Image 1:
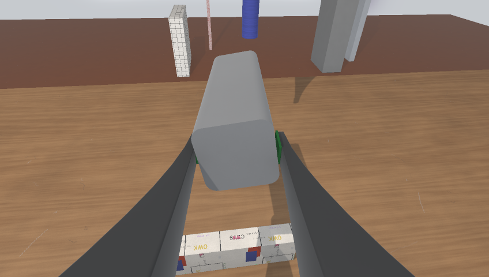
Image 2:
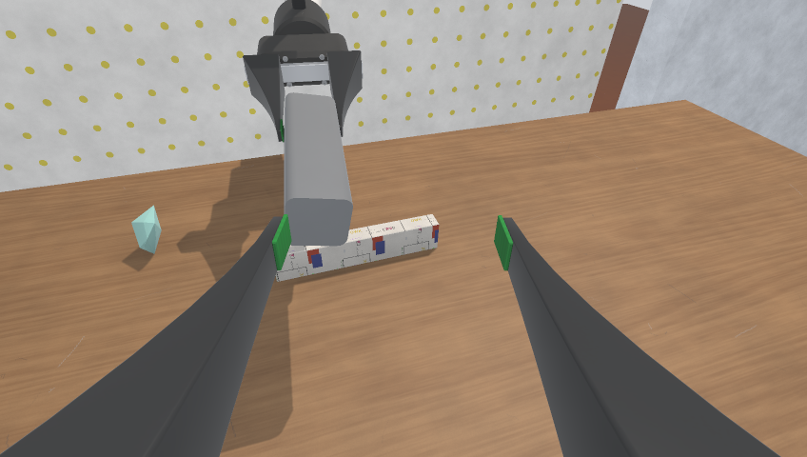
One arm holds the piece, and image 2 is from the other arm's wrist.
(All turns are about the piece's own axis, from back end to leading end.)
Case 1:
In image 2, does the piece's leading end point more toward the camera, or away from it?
toward

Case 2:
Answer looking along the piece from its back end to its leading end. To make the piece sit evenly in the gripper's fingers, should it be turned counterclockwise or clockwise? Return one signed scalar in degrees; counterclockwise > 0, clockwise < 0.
-10
